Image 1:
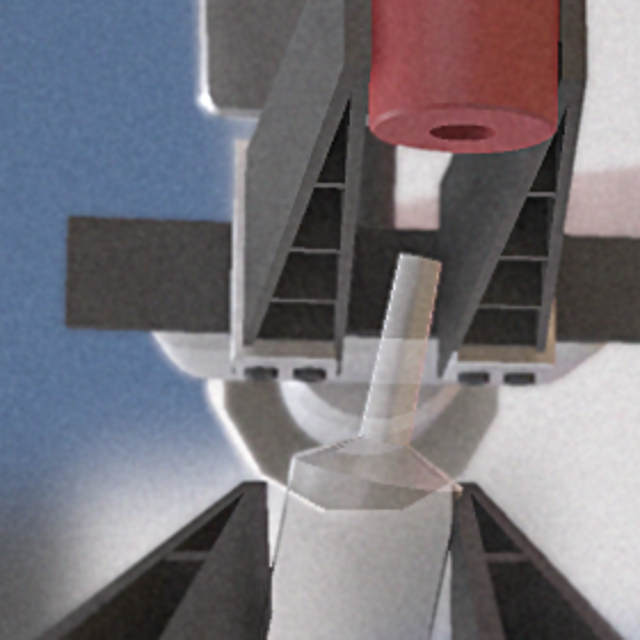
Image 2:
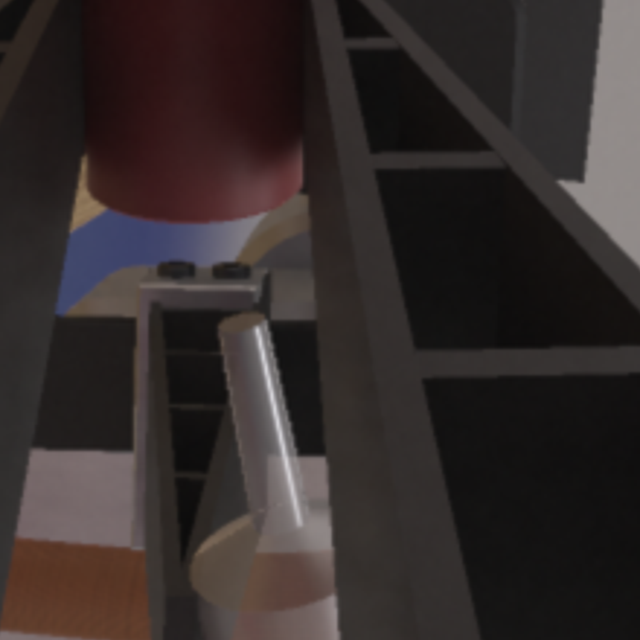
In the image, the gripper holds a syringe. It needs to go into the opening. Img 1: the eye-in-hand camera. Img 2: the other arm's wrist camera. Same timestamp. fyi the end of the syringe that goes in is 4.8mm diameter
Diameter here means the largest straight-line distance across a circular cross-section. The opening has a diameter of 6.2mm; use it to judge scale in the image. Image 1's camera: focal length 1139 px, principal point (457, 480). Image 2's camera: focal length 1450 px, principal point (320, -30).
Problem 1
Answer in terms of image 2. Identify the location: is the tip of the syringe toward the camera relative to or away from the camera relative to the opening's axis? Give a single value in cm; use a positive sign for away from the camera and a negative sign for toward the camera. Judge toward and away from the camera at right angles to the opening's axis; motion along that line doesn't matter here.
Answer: -0.1
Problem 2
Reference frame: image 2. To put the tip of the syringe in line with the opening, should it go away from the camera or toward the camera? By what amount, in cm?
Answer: Away, 0.1 cm
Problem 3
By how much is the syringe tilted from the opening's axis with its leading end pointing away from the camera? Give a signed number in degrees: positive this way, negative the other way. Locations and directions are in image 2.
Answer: +5
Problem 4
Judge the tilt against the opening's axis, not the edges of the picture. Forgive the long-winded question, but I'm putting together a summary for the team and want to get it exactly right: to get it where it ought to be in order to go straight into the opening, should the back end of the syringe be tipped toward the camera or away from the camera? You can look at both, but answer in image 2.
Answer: Away
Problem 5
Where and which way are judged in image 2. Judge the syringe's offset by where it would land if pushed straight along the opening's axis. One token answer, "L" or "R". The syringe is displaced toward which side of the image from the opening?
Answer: R
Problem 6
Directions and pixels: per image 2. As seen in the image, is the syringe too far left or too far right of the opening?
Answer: Too far right
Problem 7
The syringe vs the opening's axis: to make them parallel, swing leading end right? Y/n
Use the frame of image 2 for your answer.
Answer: Yes
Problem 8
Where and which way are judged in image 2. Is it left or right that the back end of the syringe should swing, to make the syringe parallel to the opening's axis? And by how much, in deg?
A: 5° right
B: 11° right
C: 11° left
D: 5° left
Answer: C
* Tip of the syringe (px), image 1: (420, 258)
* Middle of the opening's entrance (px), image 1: (463, 132)
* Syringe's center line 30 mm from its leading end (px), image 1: (358, 569)
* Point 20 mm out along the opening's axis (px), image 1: (461, 351)
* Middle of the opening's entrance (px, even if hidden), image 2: (195, 184)
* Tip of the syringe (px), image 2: (241, 322)
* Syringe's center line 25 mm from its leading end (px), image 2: (297, 603)
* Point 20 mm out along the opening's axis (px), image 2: (197, 412)
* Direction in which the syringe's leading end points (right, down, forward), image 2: [-0.18, -0.97, -0.15]
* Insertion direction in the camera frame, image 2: [0.01, -0.98, -0.22]
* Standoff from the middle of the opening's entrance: 1.1 cm
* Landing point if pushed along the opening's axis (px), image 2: (241, 189)
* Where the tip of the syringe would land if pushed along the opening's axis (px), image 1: (421, 134)
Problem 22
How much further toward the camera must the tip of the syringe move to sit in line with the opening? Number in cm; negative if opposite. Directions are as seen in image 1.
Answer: +0.1
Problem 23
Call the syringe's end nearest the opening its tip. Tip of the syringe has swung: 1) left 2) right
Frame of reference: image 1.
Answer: 2
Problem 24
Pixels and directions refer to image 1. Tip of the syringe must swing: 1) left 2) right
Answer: 1
